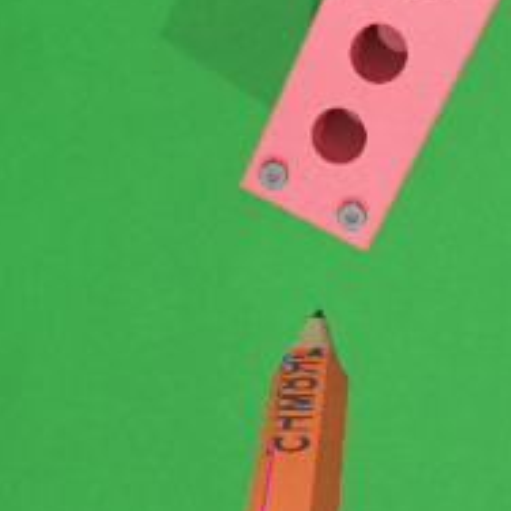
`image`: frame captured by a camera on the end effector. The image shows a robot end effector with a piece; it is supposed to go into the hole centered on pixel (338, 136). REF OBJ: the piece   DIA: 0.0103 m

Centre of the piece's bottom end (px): [319, 312]
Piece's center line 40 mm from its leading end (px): [299, 457]
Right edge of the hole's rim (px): [366, 137]
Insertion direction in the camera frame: [0.21, -0.46, 0.86]
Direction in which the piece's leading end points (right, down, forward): [0.08, -0.53, 0.84]
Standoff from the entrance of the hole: 66.3 mm
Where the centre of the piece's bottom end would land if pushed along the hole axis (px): [384, 189]
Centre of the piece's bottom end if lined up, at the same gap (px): [257, 244]
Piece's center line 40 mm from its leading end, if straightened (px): [255, 433]
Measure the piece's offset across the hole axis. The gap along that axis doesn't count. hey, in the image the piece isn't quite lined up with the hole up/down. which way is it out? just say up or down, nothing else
down
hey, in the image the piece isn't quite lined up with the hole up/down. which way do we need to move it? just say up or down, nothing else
up
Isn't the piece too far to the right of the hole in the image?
Yes
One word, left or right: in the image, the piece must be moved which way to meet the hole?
left
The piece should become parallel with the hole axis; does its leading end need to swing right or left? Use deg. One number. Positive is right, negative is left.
7
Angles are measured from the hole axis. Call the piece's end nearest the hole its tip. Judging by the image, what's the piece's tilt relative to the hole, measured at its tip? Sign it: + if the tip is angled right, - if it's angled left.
-7°
